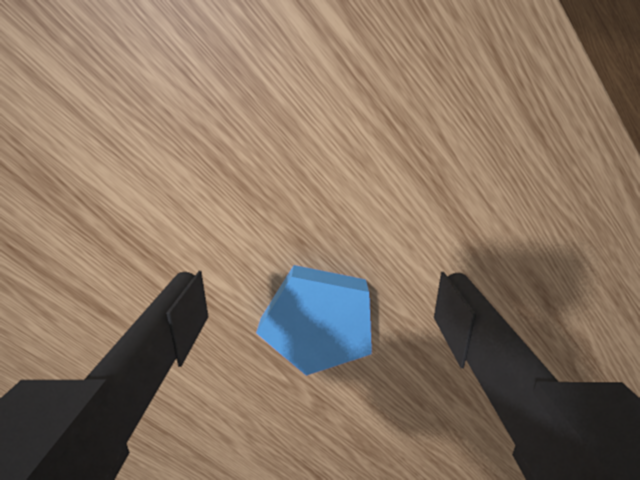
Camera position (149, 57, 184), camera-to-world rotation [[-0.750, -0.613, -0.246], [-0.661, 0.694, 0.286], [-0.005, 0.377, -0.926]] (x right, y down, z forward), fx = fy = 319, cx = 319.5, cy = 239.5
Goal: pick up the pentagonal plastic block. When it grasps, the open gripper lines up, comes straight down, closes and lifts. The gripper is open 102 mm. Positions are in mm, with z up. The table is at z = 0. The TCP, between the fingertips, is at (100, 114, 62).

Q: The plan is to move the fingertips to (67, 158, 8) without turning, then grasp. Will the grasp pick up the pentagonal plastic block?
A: Yes.

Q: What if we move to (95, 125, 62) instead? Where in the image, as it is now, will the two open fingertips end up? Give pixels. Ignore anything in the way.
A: (200, 316) and (424, 317)

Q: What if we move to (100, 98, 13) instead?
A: (250, 229) and (430, 230)
